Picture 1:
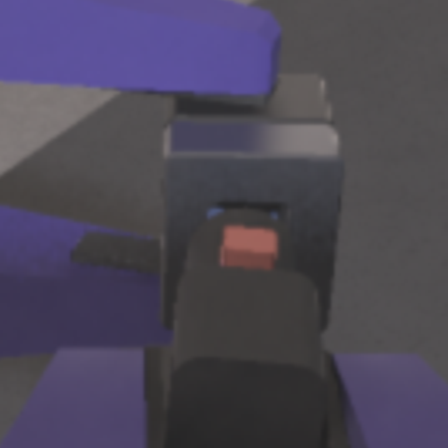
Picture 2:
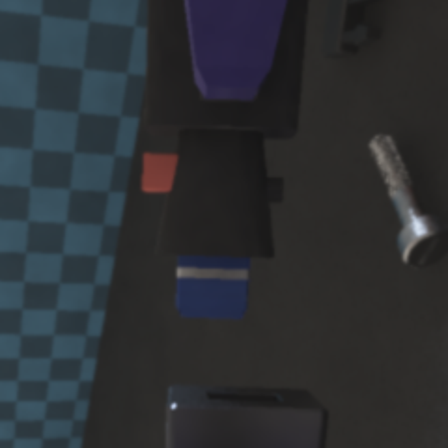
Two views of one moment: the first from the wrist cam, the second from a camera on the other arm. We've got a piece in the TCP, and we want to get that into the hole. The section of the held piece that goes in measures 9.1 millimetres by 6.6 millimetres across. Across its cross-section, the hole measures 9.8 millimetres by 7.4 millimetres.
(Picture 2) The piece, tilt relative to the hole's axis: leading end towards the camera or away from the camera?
away

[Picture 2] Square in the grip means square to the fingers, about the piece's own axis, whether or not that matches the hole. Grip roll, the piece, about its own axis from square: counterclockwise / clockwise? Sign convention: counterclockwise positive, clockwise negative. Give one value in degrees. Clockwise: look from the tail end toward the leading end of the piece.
-3

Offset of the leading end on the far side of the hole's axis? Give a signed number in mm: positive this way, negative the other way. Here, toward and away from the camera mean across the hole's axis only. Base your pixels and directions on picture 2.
-2.1

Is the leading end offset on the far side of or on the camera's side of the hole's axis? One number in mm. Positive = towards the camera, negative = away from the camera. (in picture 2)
2.1

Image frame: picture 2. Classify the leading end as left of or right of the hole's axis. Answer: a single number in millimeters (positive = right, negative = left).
-4.9

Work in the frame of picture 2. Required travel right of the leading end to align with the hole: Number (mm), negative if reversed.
4.9
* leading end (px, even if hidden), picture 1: (238, 248)
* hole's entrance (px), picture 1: (249, 247)
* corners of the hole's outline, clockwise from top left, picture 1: (216, 203), (287, 205), (280, 289), (211, 288)
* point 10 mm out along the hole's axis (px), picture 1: (253, 291)
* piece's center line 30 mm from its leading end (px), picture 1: (238, 417)
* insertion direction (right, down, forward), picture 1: [0.05, -0.51, 0.86]
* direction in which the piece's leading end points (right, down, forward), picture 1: [0.09, -0.52, 0.85]
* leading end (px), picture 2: (211, 315)
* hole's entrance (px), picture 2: (243, 396)
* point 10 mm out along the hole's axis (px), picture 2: (248, 322)
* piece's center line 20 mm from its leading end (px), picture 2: (220, 150)
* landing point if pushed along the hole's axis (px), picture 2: (207, 396)
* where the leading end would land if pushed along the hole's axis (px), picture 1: (234, 202)
